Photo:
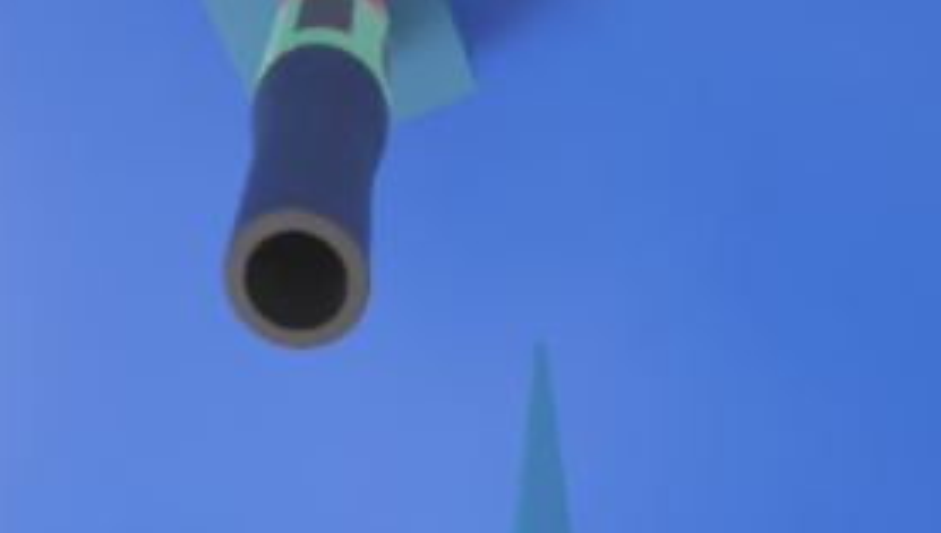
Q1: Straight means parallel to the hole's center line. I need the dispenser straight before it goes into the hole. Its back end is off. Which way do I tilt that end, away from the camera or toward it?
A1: Toward the camera.
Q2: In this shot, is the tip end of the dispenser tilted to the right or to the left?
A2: It's tilted to the right.
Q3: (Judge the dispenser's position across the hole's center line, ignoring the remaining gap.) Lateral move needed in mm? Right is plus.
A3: -28 mm
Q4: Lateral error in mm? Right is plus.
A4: 28 mm
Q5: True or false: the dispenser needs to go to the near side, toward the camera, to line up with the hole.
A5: True
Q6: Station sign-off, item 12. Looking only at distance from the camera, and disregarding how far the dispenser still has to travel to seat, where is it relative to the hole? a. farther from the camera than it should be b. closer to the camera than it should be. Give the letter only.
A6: a
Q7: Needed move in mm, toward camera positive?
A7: 4 mm
